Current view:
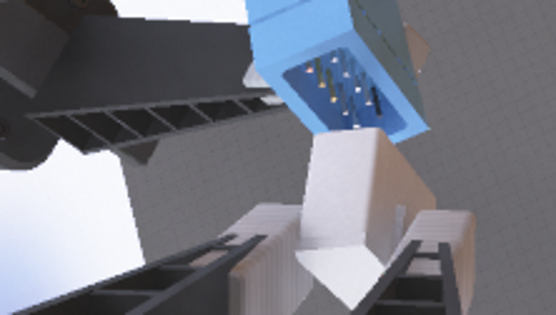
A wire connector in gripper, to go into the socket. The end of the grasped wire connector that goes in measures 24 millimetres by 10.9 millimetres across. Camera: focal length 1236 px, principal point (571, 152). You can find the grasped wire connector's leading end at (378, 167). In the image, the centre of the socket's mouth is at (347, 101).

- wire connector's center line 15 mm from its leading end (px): (366, 256)
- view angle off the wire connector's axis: 62.0°
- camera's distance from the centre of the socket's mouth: 20.0 cm
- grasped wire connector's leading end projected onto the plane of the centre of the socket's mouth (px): (364, 104)
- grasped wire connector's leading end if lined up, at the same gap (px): (360, 165)
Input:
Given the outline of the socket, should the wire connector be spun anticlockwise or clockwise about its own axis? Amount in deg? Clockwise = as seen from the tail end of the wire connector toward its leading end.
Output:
anticlockwise, 1.5°
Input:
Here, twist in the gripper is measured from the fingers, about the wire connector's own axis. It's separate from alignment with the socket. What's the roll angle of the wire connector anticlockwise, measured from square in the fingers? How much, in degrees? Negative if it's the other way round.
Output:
16.0
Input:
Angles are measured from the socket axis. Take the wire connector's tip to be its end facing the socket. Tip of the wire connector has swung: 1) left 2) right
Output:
2
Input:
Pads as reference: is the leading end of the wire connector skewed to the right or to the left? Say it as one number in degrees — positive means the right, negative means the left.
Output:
0.0
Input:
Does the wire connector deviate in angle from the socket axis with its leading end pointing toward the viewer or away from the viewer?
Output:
toward
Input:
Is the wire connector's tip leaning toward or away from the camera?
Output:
It's leaning toward the camera.
